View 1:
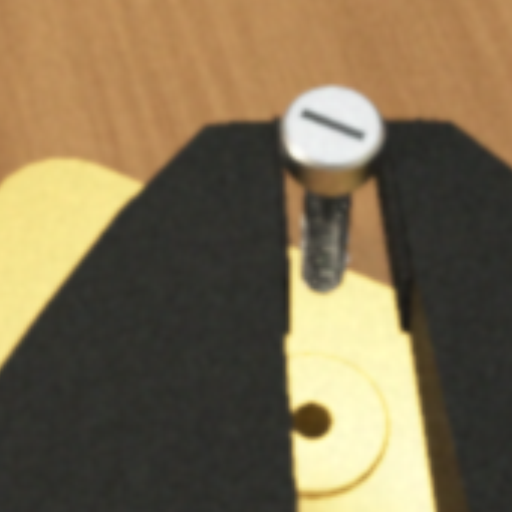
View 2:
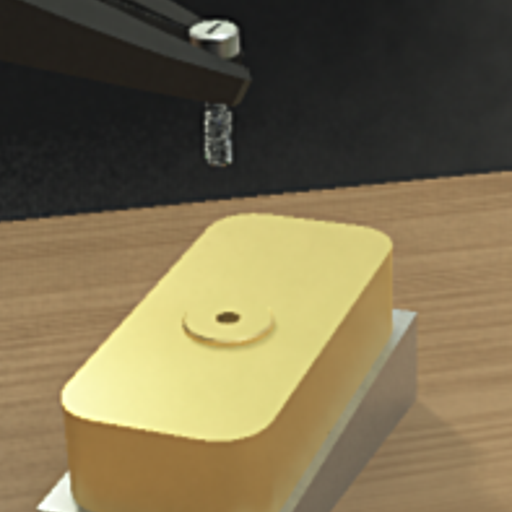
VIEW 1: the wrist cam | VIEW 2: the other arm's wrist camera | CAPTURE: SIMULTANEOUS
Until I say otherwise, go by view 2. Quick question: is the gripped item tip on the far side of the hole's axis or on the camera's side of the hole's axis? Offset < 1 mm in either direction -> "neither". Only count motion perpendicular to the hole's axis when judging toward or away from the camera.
neither
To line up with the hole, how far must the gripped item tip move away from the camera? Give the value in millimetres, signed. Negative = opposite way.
0.0
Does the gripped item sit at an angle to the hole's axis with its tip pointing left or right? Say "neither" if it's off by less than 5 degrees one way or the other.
neither
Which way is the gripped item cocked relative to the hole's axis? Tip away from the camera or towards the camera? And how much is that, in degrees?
0 degrees
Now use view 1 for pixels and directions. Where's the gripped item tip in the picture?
(322, 275)
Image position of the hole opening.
(312, 420)
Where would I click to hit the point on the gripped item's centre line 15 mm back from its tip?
(329, 178)
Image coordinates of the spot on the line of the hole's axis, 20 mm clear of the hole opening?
(319, 322)
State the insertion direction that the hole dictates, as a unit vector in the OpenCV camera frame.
[0.02, 0.58, 0.81]
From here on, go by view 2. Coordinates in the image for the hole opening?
(228, 318)
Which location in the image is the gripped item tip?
(219, 161)
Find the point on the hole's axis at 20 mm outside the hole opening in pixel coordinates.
(222, 208)
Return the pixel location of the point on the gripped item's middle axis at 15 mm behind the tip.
(215, 72)
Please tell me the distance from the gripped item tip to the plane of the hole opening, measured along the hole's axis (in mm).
28.3
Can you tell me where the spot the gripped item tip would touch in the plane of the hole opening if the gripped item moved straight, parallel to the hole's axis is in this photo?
(228, 318)
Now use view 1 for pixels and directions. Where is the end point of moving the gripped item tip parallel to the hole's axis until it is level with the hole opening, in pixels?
(311, 420)
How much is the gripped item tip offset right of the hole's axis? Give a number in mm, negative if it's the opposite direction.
0.0
